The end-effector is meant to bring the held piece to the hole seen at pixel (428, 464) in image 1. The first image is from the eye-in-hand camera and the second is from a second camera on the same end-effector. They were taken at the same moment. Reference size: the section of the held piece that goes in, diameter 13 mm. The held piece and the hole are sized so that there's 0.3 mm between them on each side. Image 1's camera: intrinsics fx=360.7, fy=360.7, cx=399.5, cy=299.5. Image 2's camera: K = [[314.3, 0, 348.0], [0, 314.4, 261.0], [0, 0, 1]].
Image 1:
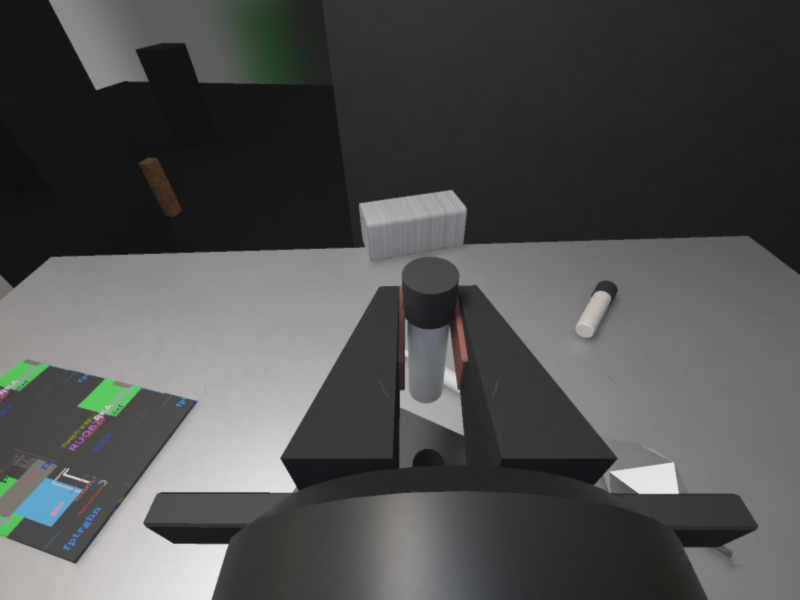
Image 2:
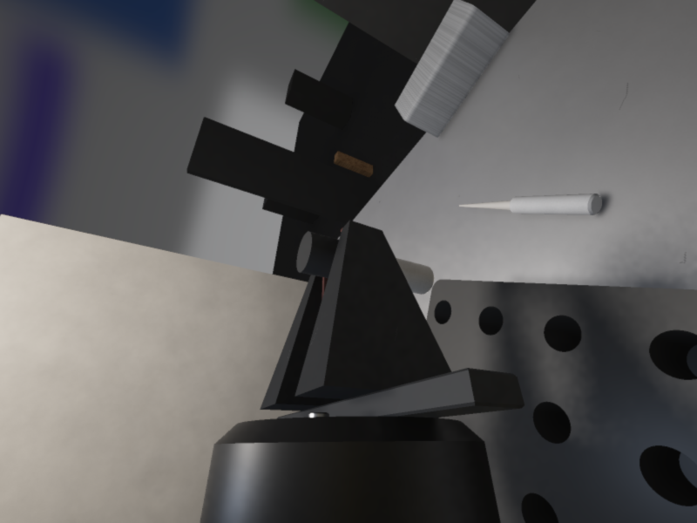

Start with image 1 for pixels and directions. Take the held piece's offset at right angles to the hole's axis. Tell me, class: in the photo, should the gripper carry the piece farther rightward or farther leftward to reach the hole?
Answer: It should carry it farther rightward.

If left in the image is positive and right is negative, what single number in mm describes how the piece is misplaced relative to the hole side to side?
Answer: +2.8 mm

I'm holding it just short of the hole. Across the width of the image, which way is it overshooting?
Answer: To the left.

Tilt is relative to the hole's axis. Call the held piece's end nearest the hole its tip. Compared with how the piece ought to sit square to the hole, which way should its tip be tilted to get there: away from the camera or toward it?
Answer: Toward it

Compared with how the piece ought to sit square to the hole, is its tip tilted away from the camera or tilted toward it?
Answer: Away from the camera

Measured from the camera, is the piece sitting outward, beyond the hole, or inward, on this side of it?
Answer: Outward

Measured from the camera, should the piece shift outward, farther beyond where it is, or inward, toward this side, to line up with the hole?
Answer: Inward
